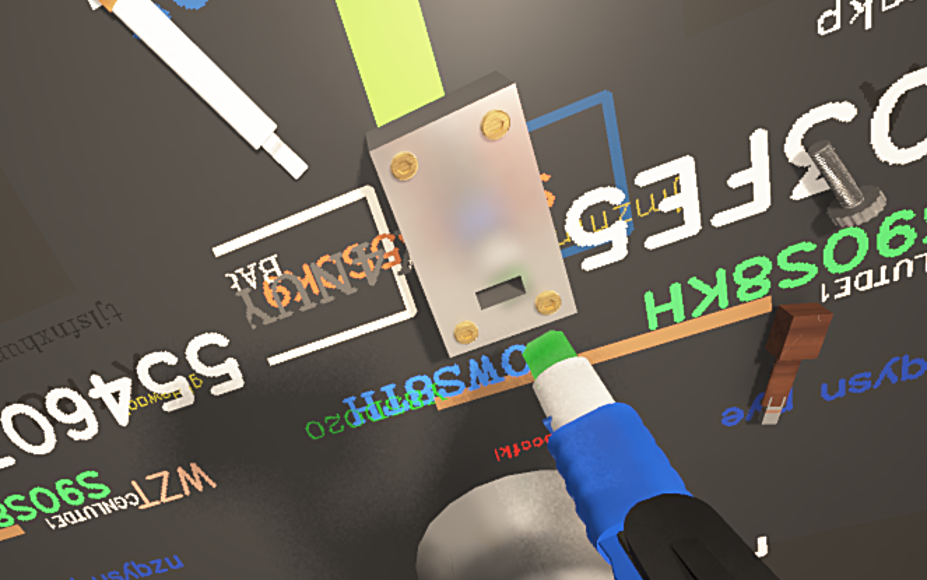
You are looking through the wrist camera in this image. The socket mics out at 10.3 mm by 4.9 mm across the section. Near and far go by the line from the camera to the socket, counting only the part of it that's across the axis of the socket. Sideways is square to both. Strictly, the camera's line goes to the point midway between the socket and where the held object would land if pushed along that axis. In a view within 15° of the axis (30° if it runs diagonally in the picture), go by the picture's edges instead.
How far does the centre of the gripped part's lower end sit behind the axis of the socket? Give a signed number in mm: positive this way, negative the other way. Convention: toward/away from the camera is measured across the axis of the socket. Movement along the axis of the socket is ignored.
10
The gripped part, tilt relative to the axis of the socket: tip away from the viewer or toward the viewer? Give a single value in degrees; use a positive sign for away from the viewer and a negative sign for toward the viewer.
0
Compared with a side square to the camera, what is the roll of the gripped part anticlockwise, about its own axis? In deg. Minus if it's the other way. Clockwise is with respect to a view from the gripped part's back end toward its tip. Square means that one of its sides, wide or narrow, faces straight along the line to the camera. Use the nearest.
5
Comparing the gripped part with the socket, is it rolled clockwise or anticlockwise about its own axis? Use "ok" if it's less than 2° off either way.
anticlockwise
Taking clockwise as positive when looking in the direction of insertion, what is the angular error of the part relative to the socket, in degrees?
-14°
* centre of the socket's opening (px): (500, 293)
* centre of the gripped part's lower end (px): (541, 340)
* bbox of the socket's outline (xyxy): [475, 275, 526, 310]
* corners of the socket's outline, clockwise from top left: (475, 292), (520, 275), (526, 293), (481, 310)
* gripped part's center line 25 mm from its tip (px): (576, 403)
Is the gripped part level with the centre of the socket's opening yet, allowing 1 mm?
no
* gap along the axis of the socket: 11 mm
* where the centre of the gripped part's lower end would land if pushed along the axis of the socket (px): (529, 318)
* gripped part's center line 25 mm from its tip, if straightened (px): (576, 403)
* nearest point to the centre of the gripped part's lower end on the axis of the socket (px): (511, 313)
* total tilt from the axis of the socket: 0°
